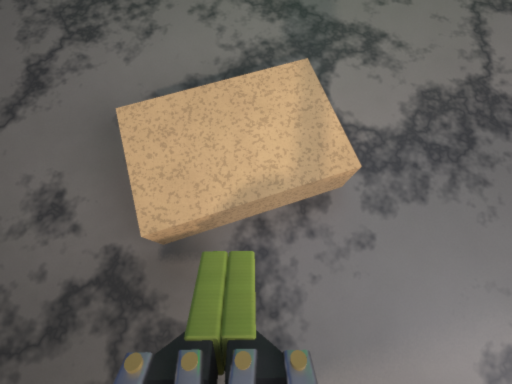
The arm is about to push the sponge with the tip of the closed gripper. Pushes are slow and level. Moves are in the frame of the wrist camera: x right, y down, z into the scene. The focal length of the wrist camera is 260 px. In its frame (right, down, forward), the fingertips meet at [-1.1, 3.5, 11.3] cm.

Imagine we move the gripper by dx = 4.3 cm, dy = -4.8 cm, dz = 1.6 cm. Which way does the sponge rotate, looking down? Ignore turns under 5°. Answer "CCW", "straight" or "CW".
CCW
